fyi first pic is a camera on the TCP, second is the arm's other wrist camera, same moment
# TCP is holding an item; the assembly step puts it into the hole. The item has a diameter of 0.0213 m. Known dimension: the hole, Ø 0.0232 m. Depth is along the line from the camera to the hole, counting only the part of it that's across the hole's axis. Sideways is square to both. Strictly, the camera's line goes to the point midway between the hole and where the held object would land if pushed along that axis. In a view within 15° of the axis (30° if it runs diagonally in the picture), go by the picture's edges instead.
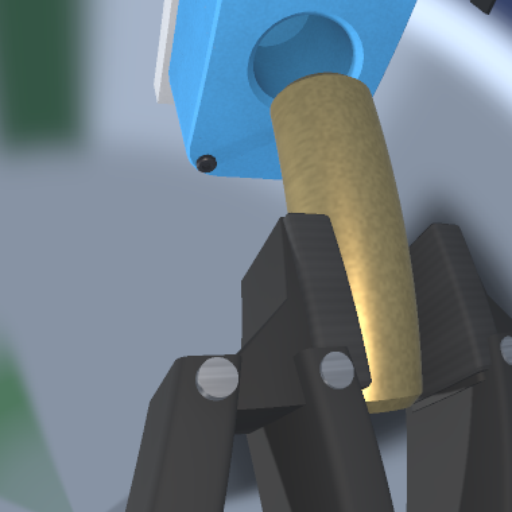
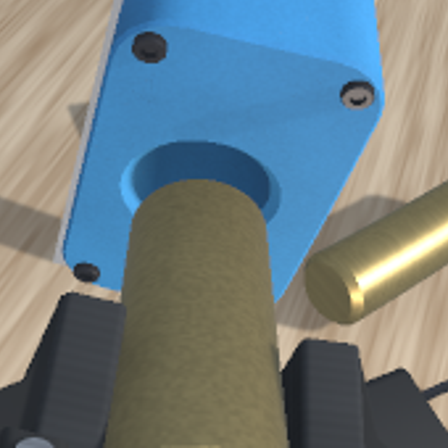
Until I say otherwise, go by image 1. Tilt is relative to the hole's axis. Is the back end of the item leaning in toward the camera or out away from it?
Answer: away
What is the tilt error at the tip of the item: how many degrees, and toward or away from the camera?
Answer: 14° toward the camera
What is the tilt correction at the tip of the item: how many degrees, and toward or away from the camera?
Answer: 14° away from the camera
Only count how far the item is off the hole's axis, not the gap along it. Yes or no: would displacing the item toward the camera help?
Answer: Yes
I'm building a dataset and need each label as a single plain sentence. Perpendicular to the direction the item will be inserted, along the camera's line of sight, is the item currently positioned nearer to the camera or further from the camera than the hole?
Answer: It is positioned further from the camera.
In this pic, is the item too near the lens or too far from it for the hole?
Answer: Too far
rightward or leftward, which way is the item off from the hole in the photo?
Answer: leftward
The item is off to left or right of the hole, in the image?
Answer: Left
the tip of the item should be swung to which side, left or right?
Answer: left
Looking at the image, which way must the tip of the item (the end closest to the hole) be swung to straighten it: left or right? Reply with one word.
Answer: left
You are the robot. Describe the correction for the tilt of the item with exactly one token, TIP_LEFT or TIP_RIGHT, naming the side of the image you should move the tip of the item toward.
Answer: TIP_LEFT
